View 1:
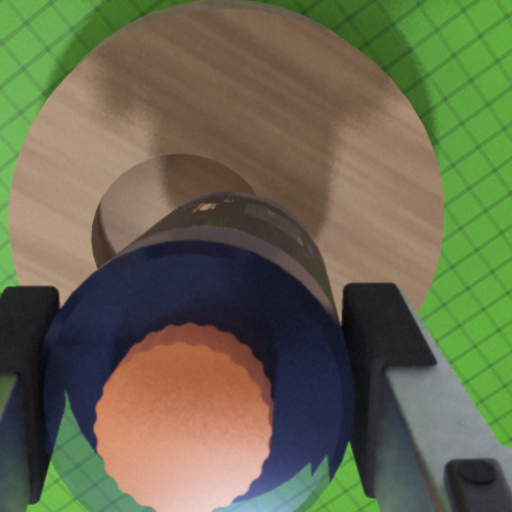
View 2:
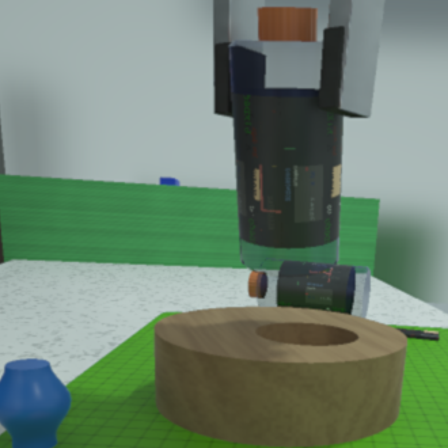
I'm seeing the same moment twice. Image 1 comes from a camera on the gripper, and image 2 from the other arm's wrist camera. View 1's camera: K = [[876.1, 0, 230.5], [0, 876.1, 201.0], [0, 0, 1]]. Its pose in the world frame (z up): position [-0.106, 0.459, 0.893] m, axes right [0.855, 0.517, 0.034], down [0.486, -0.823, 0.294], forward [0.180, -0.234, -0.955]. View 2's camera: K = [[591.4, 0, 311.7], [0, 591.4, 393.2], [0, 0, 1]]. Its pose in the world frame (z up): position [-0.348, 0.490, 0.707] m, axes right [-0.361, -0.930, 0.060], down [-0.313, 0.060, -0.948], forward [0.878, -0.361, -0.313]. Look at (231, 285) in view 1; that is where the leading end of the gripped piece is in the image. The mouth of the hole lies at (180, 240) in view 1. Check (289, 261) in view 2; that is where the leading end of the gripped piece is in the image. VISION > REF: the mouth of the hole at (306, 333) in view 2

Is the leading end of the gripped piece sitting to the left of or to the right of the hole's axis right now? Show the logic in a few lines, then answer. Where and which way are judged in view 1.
Leading end at (231, 285), hole at (180, 240)
Gap along the axis ≈ 35.4 mm
Pushed straight in, it lands at (227, 240)
Its miss has a component of 47.0 px to the right
Scale that way ≈ 3.27 px/mm
Offset = 47.0 / 3.27 = 14.4 mm
So: Right

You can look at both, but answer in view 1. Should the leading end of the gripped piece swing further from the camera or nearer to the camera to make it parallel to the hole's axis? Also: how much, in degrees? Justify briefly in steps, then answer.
Leading end at (231, 285)
50 mm back along its center line: (216, 329)
If it were straight, that would be at (240, 375)
The difference has a component of 43.8 px nearer to the camera
At about 4.26 px/mm, that's 43.8 / 4.26 = 10.3 mm
Its tail end leans asin(10.3 / 50) = 12° that way, so its leading end points further from the camera
So: 12° nearer

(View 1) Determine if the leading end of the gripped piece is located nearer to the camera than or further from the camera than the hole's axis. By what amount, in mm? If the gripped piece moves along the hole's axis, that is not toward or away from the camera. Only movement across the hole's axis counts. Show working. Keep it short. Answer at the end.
View 1: leading end at (231, 285), hole at (180, 240)
View 2: leading end at (289, 261), hole at (306, 333)
Let g be the gap along the axis, d the offset away from view 1's camera, and s the offset to the right in view 1
s ≈ 14.4 mm
In view 1 it looks 11.2 mm out along the axis: 0.34 g + 0.94 d - 0.07 s = 11.2
In view 2 it looks 36.5 mm out along the axis: 0.98 g + 0.17 d + 0.13 s = 36.5
Solving: g = 35.3 mm, d = 0.2 mm
So: 0.2 mm further
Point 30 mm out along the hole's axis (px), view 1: (178, 277)
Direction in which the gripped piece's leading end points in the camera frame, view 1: [0.07, -0.09, 0.99]
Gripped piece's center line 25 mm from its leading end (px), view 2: (289, 212)
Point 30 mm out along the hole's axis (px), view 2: (310, 275)
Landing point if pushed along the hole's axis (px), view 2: (286, 328)
